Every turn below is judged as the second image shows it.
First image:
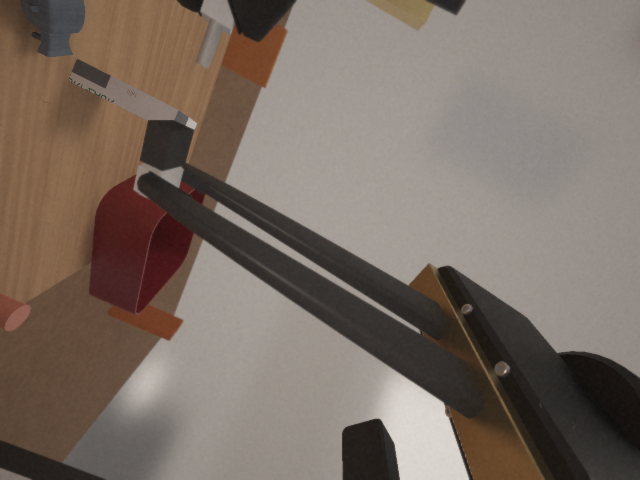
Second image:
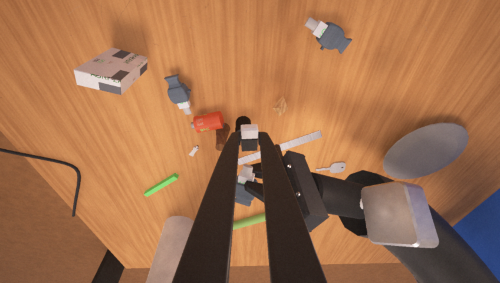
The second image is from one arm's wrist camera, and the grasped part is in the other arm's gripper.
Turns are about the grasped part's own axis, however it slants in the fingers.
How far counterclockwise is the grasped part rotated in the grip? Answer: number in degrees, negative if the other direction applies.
-22.1
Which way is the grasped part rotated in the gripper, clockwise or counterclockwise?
Clockwise
